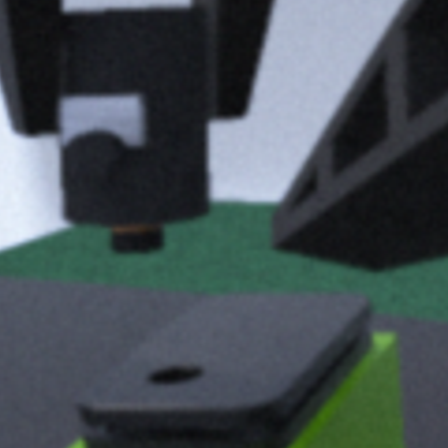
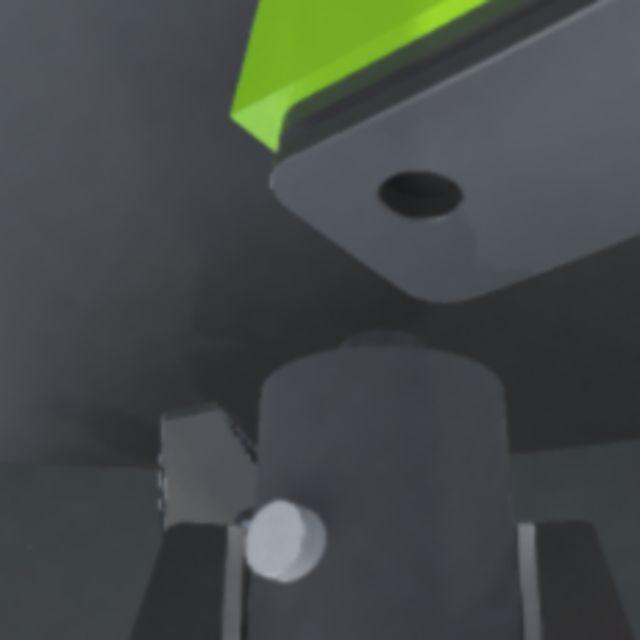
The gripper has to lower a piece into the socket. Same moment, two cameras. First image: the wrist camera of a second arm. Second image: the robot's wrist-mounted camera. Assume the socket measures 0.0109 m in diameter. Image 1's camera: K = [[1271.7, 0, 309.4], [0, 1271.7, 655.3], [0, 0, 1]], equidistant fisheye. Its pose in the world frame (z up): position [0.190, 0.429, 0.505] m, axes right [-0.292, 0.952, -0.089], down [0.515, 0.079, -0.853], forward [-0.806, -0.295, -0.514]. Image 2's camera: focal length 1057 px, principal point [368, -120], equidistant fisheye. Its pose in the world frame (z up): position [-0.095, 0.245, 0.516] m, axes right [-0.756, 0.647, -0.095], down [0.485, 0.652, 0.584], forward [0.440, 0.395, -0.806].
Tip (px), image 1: [137, 249]
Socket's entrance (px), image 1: [175, 374]
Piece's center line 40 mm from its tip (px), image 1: [131, 34]
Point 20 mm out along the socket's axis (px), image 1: [161, 273]
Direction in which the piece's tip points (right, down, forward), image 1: [0.00, 0.87, 0.49]
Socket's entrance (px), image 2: [420, 197]
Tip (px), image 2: [382, 349]
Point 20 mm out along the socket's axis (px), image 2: [409, 326]
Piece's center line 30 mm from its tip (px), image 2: [383, 594]
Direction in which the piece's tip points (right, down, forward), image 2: [0.00, -0.61, 0.80]
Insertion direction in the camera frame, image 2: [0.10, -0.58, 0.81]
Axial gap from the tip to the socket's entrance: 25.0 mm
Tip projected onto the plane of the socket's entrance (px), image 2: [398, 183]
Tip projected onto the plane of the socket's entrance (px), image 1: [155, 375]

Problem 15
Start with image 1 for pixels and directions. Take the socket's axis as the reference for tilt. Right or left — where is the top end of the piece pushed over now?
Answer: It is pushed over to the right.

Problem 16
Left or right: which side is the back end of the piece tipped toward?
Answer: Right

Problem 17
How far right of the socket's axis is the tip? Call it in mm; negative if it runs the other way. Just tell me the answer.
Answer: -3.8

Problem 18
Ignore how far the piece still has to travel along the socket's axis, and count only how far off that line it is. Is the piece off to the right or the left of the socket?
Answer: It's off to the left.

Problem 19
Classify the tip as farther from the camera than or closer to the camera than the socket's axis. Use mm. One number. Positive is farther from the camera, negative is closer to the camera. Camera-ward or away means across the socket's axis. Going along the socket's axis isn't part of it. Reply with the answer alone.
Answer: 1.3

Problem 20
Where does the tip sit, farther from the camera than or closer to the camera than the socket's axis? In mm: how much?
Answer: Farther, 1.3 mm

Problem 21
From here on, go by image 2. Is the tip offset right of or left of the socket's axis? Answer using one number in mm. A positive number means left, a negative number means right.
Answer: 3.0

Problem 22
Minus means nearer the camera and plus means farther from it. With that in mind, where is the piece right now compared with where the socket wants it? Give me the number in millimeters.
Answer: -2.7 mm

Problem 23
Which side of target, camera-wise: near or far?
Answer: Near.
